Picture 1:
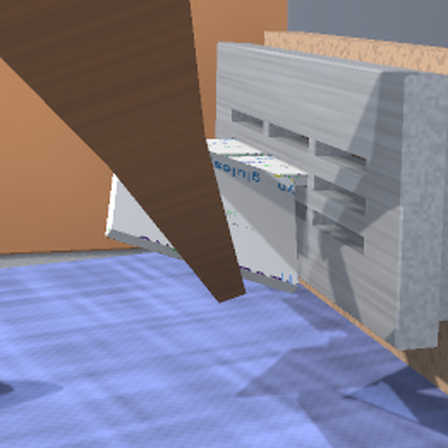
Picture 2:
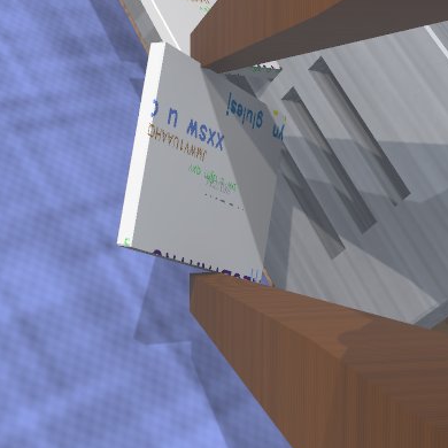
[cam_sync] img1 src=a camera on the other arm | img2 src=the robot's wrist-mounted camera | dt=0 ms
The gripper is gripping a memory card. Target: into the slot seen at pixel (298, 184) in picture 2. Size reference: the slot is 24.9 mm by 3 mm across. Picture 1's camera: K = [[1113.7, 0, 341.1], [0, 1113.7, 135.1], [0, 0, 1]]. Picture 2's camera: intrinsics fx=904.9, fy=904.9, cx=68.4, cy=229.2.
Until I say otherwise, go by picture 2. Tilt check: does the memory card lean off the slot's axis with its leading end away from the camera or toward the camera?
away

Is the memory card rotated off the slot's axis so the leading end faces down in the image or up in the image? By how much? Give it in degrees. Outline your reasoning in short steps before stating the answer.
Leading end at (267,199)
30 mm back along its center line: (149,147)
If it were straight, that would be at (96,200)
The difference has a component of 52.6 px up in the image
At about 8.4 px/mm, that's 52.6 / 8.4 = 6.3 mm
Its back end leans asin(6.3 / 30) = 12° that way, so its leading end points down in the image
Answer: 12° down

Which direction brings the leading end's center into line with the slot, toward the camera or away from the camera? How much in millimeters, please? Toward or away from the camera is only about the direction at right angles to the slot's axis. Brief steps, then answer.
Picture 2: leading end at (267,199), slot at (298,184)
Picture 1: leading end at (294,234), slot at (336,230)
Let g be the gap along the axis, d the offset away from picture 2's camera, and s the offset downward in picture 2
s ≈ 2.1 mm
In picture 2 it looks 4.2 mm out along the axis: 0.66 g + 0.76 d - 0.01 s = 4.2
In picture 1 it looks 7.2 mm out along the axis: 0.94 g + 0.27 d - 0.23 s = 7.2
Solving: g = 8.8 mm, d = -2.1 mm
Answer: 2.1 mm away

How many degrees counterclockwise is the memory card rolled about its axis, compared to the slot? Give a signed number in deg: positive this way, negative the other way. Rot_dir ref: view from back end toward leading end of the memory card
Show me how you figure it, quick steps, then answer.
Across its leading end, its midline runs from (254,283) to (280,117)
Matched to the slot, that would run from (306,270) to (231,134)
So it's rolled about 38° clockwise
Answer: -38
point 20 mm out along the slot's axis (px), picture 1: (225,236)
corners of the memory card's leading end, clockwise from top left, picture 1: (294,180), (299,286), (293,294), (289,187)
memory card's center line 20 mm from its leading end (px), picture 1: (184,199)
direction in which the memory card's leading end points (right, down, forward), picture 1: [0.87, 0.32, 0.37]
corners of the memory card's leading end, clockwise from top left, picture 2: (273,117), (286,117), (260,284), (247,282)
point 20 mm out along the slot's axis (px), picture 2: (199,184)
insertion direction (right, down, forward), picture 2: [0.82, -0.02, 0.57]
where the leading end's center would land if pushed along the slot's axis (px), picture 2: (309,199)
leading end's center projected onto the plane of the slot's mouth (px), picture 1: (342,232)

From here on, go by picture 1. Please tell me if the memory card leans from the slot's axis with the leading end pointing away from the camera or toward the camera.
away

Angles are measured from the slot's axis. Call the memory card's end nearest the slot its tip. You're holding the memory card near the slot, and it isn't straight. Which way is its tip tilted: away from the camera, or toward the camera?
away
